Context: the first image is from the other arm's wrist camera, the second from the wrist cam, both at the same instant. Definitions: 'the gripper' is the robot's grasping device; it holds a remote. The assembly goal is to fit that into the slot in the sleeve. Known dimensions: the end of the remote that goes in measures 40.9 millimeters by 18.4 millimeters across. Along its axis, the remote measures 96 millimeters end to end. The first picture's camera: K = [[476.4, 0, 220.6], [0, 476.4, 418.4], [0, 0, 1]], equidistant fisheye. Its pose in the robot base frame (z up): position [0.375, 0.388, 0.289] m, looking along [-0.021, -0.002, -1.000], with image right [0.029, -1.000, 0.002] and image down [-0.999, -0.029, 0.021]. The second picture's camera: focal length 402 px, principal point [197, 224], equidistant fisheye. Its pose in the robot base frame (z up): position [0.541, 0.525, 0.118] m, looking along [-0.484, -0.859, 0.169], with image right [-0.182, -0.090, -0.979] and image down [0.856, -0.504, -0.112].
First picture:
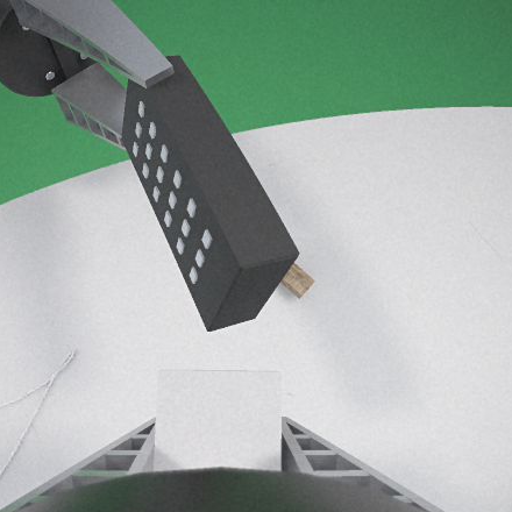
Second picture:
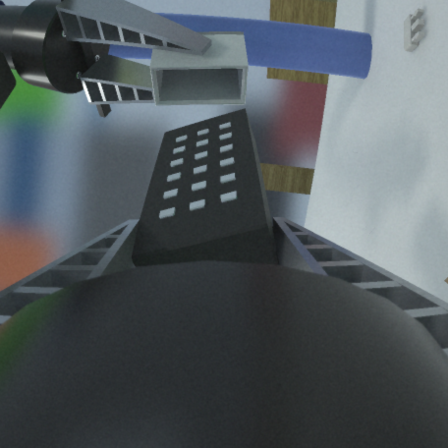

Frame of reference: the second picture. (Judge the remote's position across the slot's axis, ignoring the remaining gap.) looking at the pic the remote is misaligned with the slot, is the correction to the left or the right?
to the left

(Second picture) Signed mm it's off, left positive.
-5 mm

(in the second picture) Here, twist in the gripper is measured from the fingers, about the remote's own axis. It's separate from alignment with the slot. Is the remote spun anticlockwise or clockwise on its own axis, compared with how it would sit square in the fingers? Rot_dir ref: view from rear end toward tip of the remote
Anticlockwise

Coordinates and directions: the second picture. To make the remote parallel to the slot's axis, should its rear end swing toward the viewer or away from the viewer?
Away

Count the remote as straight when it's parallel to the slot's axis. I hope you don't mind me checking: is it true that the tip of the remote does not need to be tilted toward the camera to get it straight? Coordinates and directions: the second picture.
No

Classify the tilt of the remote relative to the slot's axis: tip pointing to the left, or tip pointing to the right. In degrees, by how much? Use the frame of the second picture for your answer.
2° right

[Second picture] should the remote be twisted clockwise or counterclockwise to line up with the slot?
clockwise

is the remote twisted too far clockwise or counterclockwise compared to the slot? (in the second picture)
counterclockwise

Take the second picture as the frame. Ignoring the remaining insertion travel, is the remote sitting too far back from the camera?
Yes.

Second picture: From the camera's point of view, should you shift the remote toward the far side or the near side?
The near side
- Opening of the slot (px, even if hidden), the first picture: [224, 393]
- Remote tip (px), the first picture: [250, 297]
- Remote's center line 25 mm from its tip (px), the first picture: [218, 232]
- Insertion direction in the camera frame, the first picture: [-0.03, 0.99, -0.16]
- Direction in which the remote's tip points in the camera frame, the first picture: [0.39, 0.91, -0.14]
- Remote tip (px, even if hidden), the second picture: [210, 136]
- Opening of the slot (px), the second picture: [199, 86]
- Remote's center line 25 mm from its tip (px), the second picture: [209, 158]
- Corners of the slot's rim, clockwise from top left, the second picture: [155, 71], [242, 70], [240, 101], [159, 102]
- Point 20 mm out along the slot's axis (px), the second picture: [199, 112]
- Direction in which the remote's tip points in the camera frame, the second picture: [0.04, -0.58, 0.81]
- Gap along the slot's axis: 31 mm
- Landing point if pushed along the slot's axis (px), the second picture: [209, 95]
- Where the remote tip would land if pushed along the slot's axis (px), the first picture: [248, 397]

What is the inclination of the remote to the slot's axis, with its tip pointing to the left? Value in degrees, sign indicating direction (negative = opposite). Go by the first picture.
-24
